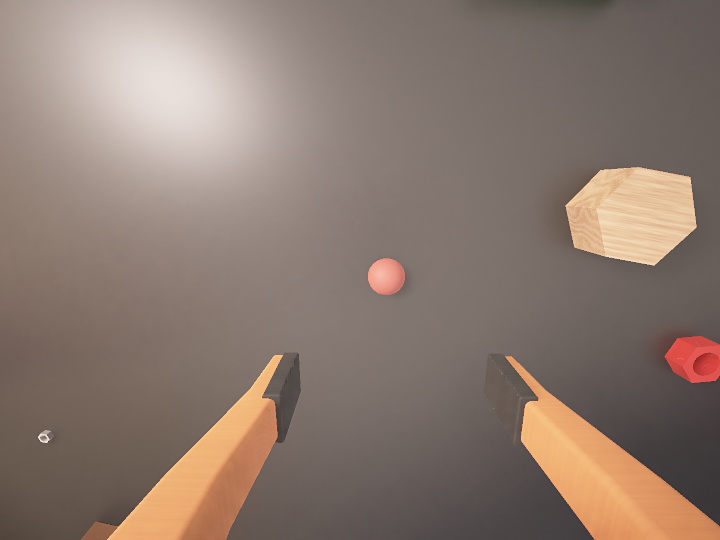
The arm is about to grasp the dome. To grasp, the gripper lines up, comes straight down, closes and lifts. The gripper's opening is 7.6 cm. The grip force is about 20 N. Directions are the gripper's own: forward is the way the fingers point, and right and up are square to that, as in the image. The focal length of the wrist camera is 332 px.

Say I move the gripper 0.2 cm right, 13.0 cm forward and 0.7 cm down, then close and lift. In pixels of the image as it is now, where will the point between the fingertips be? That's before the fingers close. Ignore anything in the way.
(382, 292)

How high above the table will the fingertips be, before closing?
1.3 cm

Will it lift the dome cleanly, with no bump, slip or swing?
No
